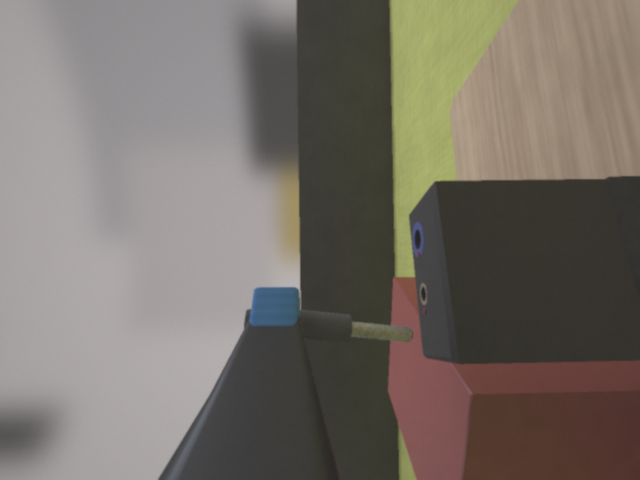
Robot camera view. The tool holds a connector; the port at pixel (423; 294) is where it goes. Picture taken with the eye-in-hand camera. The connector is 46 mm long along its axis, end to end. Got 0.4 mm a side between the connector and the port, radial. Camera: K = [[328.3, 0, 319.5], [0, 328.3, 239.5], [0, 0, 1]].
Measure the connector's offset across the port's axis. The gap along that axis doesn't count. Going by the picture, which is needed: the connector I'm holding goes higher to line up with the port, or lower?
higher
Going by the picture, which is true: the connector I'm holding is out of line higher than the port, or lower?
lower
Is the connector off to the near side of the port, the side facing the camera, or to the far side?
near
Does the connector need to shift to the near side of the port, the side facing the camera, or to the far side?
far
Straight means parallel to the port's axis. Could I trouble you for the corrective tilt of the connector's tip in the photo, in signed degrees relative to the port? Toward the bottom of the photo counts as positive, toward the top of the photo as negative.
-6.6°
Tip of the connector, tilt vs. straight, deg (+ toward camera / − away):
-7.9°
